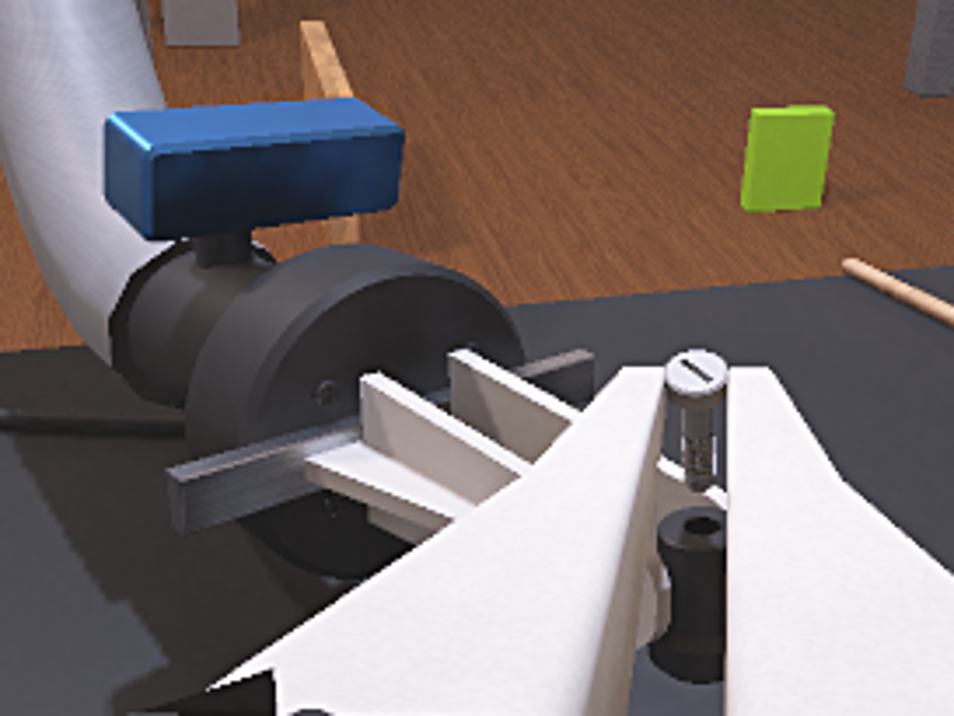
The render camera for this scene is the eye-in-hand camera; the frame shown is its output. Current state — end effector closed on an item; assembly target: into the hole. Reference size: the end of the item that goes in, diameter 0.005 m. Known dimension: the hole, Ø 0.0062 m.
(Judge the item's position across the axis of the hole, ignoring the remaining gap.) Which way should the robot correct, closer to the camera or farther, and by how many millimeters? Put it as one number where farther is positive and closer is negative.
-2.5 mm

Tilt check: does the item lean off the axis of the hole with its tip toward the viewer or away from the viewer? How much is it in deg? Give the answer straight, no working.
23.7 deg away

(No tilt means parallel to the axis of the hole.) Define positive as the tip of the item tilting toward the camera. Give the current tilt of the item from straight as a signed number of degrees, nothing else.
-23.7

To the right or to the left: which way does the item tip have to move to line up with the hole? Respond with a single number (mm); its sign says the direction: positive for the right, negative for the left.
0.7

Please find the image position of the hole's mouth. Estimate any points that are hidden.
(702,526)

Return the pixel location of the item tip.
(698,482)

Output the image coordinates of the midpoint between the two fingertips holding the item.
(697,387)

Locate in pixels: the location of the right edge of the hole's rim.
(722,526)

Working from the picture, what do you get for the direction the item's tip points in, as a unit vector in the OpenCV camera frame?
[0.01, 0.78, 0.62]

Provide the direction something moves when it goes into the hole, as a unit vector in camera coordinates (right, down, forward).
[-0.01, 0.97, 0.25]

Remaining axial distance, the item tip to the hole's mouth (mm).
6.5 mm

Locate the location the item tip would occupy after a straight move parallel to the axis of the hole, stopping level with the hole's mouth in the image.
(698,518)
